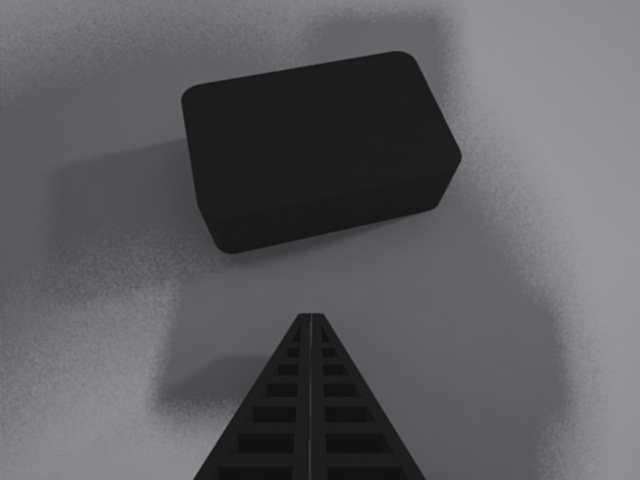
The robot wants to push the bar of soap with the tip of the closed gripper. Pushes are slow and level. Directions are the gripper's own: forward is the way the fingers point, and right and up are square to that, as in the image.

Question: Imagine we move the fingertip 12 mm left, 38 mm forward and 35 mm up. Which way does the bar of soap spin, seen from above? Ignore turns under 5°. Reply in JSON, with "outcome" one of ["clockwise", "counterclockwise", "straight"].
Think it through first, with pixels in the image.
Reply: The push goes from (310, 336) to (277, 187).
In the image, it goes mostly up.
The center of mass is at (317, 149). Projected to the push's height, it's at (316, 159).
The push's line passes left of the center of mass.
Pushing up, left of the center of mass, turns it clockwise.
Answer: {"outcome": "clockwise"}

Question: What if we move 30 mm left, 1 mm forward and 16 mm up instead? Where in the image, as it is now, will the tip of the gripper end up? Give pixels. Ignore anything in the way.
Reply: (204, 286)
